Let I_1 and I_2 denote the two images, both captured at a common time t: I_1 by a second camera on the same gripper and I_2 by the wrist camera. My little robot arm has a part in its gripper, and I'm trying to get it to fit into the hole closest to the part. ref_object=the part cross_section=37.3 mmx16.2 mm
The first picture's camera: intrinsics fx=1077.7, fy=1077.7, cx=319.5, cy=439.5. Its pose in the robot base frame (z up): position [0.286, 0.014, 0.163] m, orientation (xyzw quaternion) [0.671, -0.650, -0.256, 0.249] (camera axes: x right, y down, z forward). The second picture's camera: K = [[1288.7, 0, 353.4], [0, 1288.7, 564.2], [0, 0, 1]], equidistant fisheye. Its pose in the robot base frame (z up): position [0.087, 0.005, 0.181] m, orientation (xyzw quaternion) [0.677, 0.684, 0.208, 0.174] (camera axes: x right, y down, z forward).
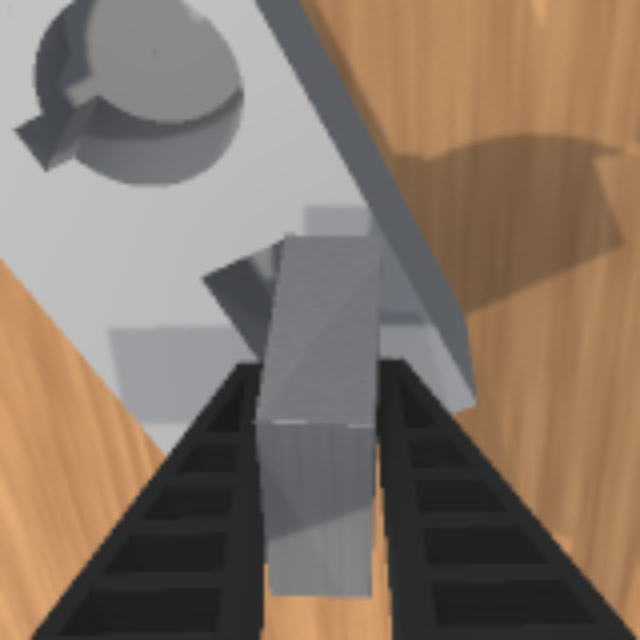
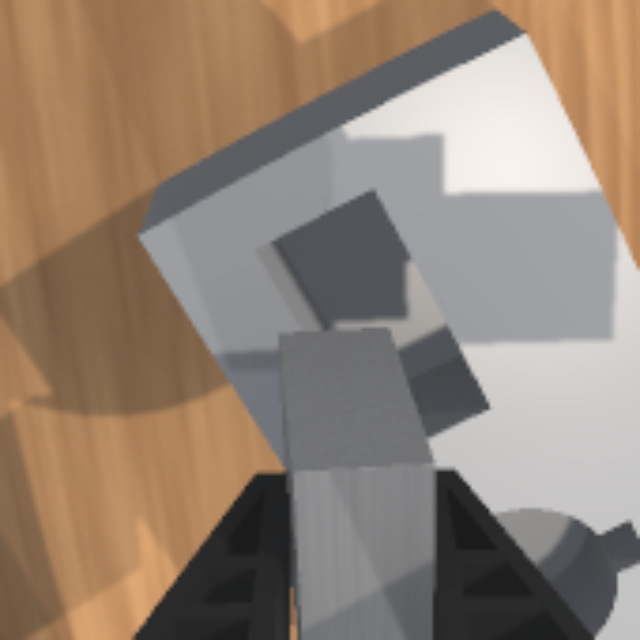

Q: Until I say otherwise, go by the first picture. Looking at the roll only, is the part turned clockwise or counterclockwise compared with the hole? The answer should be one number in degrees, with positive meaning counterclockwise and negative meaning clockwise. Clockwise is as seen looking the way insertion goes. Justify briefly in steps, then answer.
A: Across its leading end, its midline runs from (289, 324) to (380, 326)
Matched to the hole, that would run from (295, 340) to (375, 309)
So it's rolled about 26° clockwise
Final answer: -26
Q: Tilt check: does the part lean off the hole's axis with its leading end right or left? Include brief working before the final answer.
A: Leading end at (334, 325)
30 mm back along its center line: (324, 439)
If it were straight, that would be at (332, 436)
The difference has a component of 8.4 px left
At about 6.32 px/mm, that's 8.4 / 6.32 = 1.3 mm
Its back end leans asin(1.3 / 30) = 2° that way, so its leading end points right
Final answer: Right
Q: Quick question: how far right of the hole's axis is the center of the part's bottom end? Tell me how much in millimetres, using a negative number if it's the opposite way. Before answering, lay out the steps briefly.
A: Leading end at (334, 325), hole at (300, 337)
Gap along the axis ≈ 14.0 mm
Pushed straight in, it lands at (335, 281)
Its miss has a component of 33.0 px right
Scale that way ≈ 5.19 px/mm
Offset = 33.0 / 5.19 = 6.4 mm
Final answer: 6.4
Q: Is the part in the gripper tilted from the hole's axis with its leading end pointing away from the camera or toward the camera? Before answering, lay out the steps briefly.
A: Leading end at (334, 325)
30 mm back along its center line: (324, 439)
If it were straight, that would be at (332, 436)
The difference has a component of 3.9 px away from the camera
At about 4.72 px/mm, that's 3.9 / 4.72 = 0.8 mm
Its back end leans asin(0.8 / 30) = 2° that way, so its leading end points toward the camera
Final answer: Toward
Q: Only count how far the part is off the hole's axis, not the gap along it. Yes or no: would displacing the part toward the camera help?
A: No
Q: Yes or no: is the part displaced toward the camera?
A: Yes
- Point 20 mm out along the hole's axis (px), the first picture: (296, 402)
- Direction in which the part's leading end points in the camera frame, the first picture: [0.06, -0.68, 0.73]
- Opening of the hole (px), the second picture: (376, 330)
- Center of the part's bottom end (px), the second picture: (337, 445)
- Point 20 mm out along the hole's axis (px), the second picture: (385, 381)
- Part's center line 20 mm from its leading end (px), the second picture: (348, 506)
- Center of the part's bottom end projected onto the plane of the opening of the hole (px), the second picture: (334, 407)
